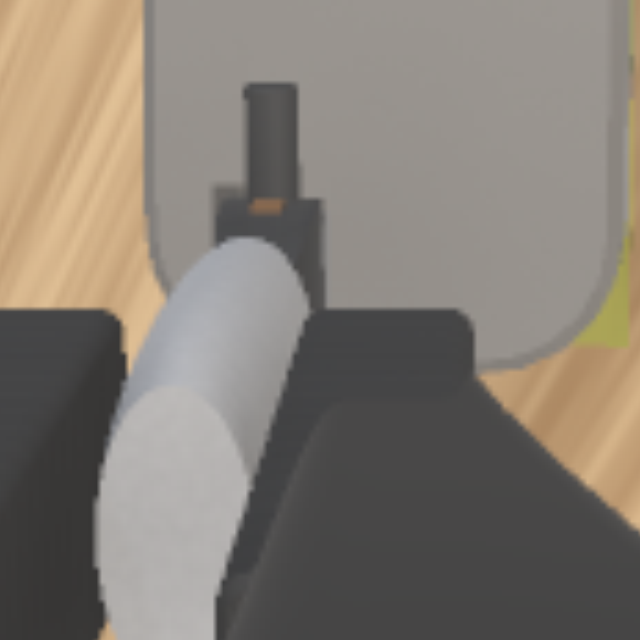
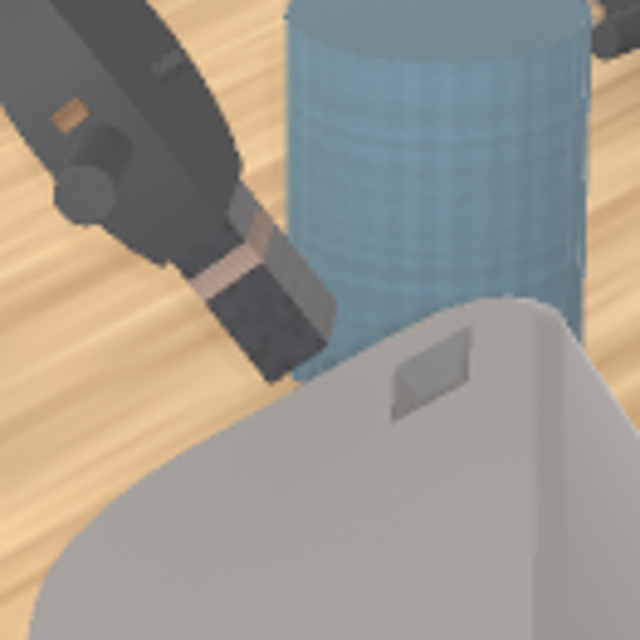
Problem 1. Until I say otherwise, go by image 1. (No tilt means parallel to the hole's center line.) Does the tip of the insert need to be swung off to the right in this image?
Yes.
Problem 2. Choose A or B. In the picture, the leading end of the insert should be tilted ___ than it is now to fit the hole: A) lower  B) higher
A
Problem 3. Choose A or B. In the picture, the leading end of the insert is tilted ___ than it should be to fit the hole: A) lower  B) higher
B
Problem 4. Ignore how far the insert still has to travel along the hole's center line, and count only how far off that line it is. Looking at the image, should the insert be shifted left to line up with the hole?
Yes
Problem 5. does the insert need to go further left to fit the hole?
yes
